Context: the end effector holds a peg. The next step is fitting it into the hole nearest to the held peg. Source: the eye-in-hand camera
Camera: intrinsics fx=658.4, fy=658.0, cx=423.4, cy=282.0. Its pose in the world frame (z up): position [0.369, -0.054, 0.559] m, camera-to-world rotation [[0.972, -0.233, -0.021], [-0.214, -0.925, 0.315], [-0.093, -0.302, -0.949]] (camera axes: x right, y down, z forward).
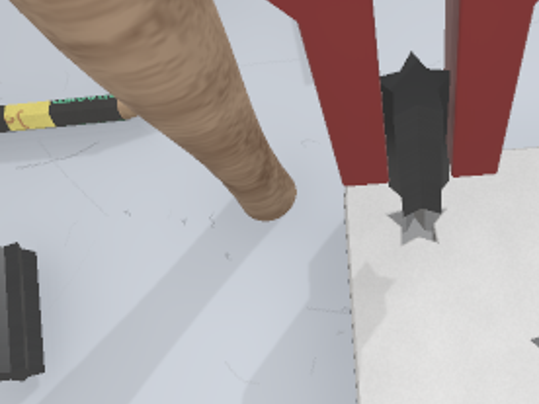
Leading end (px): x=419, y=192
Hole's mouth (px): x=416, y=220
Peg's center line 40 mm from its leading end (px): x=415, y=88
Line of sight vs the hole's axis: 24 degrees
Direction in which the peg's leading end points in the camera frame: [0.01, 0.34, 0.94]
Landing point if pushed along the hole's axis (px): x=419, y=218

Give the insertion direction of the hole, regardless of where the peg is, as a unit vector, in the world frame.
[-0.10, 0.01, -0.99]

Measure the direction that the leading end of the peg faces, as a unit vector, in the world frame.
[-0.08, -0.02, -1.00]

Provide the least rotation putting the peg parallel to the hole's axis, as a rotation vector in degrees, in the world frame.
[2, 1, 0]

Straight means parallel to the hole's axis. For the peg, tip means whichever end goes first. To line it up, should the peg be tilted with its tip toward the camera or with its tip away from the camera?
Tilt it 2° with its tip away from the camera.

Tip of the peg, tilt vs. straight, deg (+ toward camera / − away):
2°

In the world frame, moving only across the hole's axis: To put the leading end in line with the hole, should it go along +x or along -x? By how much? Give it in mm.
-x, 0.8 mm

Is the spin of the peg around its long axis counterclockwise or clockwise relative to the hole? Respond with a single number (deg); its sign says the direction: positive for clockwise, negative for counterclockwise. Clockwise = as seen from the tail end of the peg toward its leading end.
0
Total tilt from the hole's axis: 2 degrees
